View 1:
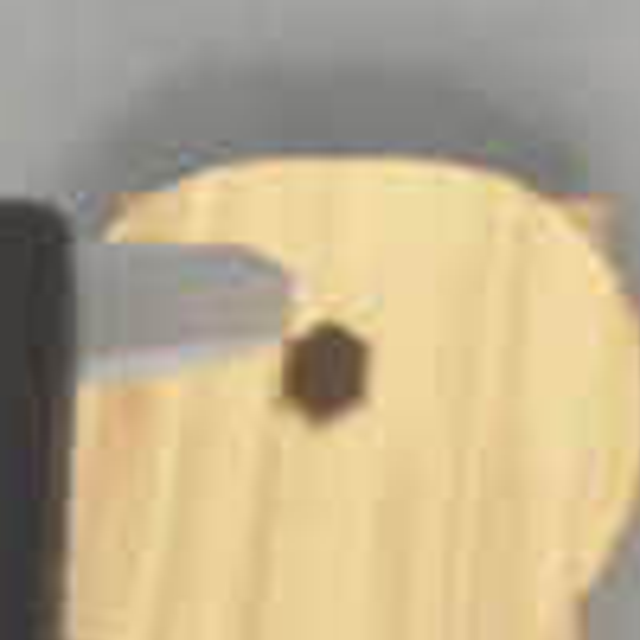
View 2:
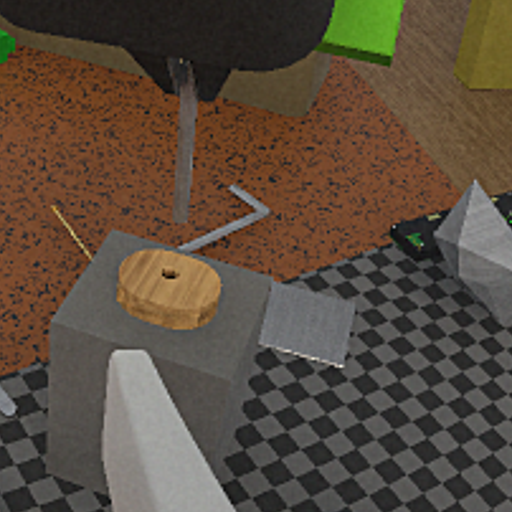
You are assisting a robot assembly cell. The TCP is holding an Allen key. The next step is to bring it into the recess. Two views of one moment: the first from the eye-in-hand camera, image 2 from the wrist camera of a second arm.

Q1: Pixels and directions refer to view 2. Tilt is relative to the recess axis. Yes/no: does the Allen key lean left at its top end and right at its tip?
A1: yes

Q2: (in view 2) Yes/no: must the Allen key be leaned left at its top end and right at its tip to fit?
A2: no

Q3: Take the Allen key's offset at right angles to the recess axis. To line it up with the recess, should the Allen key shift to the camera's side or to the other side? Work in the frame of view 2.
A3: the camera's side

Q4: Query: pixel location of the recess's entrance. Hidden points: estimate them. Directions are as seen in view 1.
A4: (321, 369)

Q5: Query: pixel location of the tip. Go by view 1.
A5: (247, 303)

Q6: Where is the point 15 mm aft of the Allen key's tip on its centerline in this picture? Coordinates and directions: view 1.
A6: (152, 309)

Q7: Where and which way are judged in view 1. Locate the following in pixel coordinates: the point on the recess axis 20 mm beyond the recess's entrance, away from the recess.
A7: (242, 386)

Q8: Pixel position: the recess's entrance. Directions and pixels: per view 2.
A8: (170, 273)

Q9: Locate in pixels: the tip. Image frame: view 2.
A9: (180, 220)

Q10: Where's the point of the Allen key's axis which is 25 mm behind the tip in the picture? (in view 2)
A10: (184, 157)

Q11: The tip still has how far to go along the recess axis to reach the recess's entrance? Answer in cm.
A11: 2.08 cm

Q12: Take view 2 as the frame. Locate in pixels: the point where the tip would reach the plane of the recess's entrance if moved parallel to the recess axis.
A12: (173, 266)

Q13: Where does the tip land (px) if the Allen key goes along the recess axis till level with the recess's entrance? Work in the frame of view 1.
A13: (328, 299)

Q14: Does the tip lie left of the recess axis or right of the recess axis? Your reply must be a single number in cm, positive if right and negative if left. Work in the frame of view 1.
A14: 0.00
